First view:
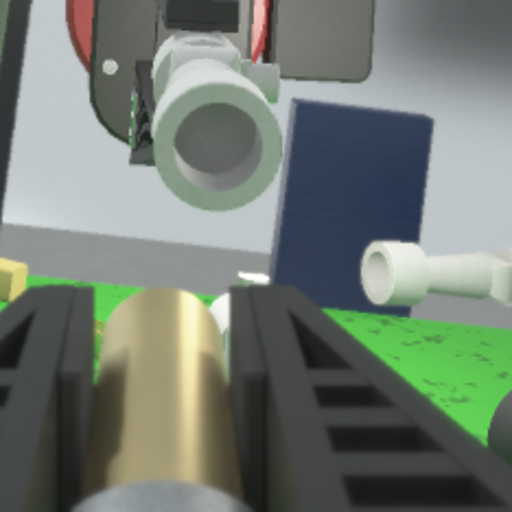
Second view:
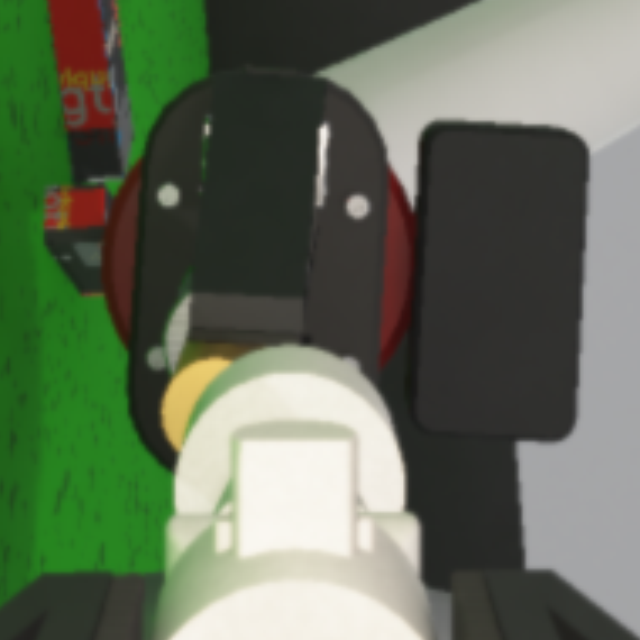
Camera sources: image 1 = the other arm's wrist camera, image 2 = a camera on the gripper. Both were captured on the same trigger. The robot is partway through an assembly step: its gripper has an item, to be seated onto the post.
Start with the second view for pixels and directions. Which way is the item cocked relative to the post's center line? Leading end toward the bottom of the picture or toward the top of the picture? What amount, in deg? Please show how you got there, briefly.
Leading end at (289, 452)
50 mm back along its center line: (292, 599)
If it were straight, that would be at (286, 588)
The difference has a component of 11.0 px toward the bottom of the picture
At about 12.52 px/mm, that's 11.0 / 12.52 = 0.9 mm
Its back end leans asin(0.9 / 50) = 1° that way, so its leading end points toward the top of the picture
Answer: Up, 1 deg
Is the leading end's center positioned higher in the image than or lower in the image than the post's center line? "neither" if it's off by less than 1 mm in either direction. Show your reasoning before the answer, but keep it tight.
Leading end at (289, 452), post at (214, 412)
Gap along the axis ≈ 68.5 mm
Pushed straight on, it lands at (291, 345)
Its miss has a component of 66.3 px toward the top of the picture
Scale that way ≈ 7.16 px/mm
Offset = 66.3 / 7.16 = 9.3 mm
Answer: Higher
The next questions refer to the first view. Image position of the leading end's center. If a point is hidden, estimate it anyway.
(218, 146)
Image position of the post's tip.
(161, 348)
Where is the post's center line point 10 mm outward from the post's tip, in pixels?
(161, 319)
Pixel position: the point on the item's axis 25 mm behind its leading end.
(210, 118)
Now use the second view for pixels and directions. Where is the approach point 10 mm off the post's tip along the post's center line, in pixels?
(211, 427)
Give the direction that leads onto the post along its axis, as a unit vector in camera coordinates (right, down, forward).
[-0.02, 0.08, 1.00]
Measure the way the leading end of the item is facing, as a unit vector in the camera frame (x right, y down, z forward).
[-0.03, 0.06, 1.00]
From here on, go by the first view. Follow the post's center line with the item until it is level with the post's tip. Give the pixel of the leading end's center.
(242, 263)
